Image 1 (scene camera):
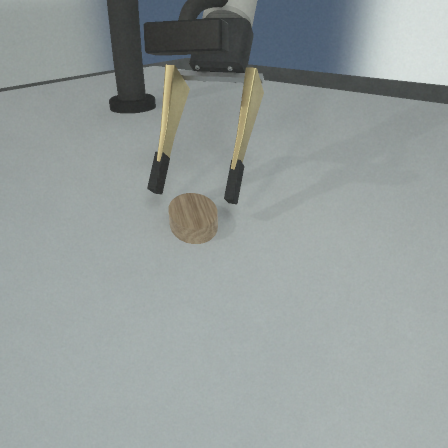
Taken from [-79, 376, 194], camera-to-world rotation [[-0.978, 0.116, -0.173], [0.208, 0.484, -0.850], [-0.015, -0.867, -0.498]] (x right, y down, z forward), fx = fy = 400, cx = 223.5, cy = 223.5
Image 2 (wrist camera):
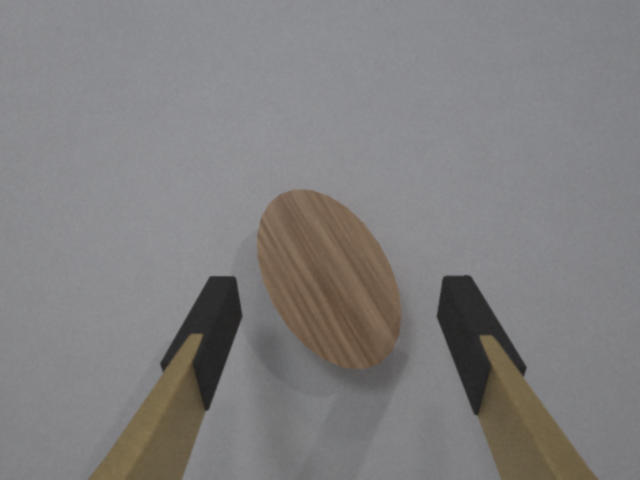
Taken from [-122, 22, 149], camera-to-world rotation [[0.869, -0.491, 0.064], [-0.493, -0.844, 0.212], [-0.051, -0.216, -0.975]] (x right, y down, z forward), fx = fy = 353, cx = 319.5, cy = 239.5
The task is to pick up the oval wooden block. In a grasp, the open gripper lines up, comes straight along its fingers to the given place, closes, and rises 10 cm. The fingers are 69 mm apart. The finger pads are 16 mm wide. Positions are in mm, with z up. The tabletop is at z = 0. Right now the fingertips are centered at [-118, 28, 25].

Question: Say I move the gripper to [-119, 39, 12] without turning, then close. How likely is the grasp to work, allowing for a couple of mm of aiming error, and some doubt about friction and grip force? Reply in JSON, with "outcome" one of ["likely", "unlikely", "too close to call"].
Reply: {"outcome": "likely"}

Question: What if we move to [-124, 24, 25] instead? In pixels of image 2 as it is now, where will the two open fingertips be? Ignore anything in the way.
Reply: [230, 317] and [431, 318]
